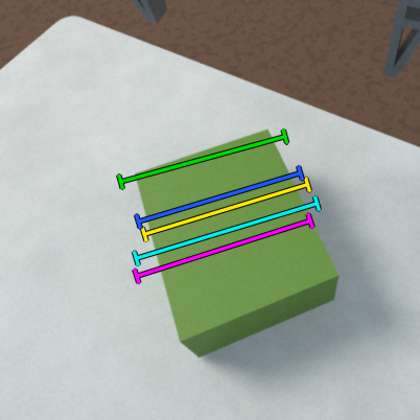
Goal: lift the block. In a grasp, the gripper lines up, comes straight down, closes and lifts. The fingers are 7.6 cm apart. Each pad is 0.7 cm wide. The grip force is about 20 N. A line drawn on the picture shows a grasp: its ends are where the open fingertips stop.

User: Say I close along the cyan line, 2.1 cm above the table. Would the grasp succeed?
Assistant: Yes.
